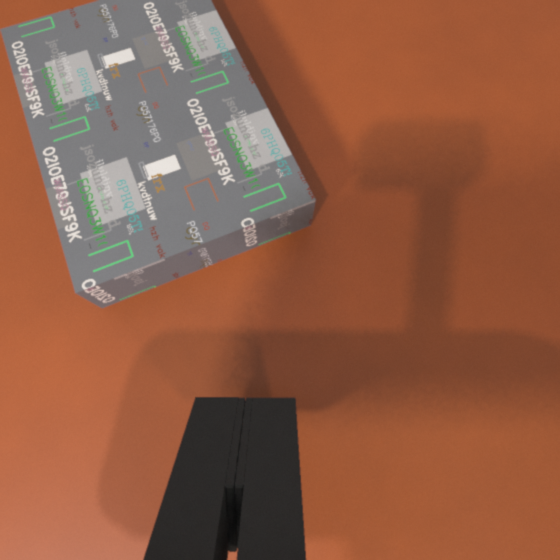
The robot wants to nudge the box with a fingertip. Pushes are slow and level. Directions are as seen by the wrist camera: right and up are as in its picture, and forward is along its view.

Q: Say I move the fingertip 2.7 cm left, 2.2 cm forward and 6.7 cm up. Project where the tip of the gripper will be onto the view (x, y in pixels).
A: (179, 220)

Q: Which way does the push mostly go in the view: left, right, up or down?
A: up

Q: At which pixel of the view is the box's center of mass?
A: (153, 125)

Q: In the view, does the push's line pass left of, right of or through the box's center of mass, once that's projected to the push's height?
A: Through it

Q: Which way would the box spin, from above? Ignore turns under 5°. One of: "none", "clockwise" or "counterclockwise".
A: none
